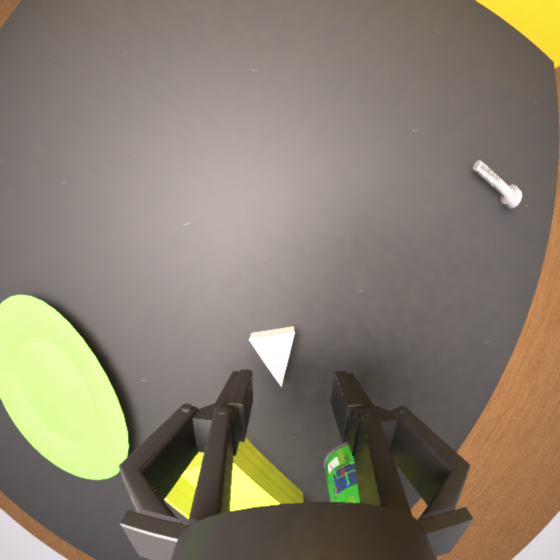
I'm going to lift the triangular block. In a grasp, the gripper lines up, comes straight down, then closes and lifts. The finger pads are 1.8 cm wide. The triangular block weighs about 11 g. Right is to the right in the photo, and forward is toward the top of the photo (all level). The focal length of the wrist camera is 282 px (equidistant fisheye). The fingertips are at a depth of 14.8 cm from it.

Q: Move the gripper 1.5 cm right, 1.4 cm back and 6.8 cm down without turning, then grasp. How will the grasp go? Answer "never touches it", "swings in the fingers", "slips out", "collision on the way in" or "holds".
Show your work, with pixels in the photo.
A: Open fingertips: [281, 363] and [336, 363]
Their height above the table: 1.1 cm
Way in: a finger hits the triangular block at [273, 354].
Answer: collision on the way in
